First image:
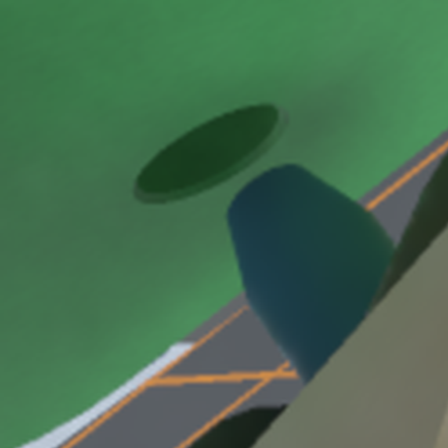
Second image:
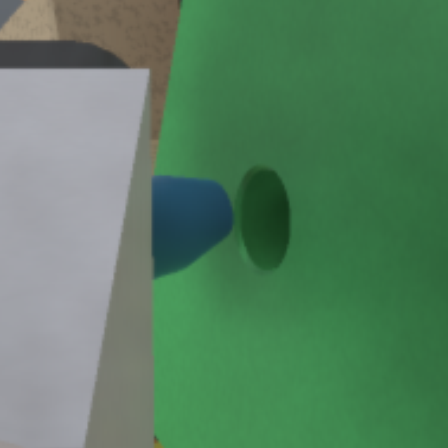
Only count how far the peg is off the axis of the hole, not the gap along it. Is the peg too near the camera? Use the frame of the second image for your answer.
No
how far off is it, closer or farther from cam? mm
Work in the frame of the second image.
farther, 3 mm
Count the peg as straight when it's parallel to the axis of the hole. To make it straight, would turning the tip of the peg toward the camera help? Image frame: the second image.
Yes
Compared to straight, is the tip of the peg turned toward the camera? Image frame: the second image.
No
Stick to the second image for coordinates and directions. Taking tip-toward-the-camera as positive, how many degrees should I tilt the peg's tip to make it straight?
4 degrees
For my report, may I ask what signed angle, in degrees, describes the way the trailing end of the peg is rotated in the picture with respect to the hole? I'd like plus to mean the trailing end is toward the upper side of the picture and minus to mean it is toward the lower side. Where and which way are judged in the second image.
-12°
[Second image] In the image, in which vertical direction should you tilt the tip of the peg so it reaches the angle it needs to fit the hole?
Down
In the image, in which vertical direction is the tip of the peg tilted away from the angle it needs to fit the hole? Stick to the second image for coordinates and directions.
Up
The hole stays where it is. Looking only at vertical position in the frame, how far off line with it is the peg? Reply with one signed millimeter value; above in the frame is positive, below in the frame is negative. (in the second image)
+1 mm
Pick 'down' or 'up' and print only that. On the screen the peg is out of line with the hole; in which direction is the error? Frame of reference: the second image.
up
